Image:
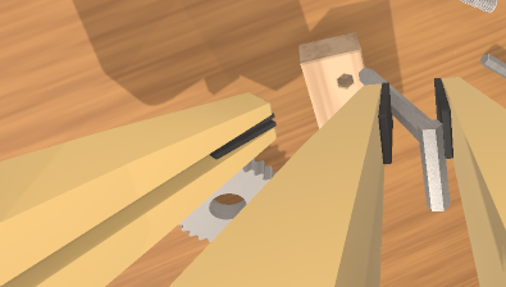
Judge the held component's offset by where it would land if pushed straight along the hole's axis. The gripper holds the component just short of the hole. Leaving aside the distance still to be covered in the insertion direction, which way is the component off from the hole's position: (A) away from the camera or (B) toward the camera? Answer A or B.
B
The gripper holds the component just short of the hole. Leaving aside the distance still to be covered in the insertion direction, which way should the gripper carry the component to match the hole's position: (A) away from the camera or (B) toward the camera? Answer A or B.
A
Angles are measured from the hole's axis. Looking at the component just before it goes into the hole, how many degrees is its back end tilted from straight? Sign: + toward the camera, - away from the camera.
+11°
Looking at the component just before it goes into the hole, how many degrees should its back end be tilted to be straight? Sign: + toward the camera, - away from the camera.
-11°
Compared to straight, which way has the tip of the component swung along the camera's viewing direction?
Away from the camera
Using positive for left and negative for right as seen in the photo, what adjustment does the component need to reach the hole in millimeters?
+8.4 mm
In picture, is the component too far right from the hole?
Yes
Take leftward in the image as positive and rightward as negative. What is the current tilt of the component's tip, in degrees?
10°
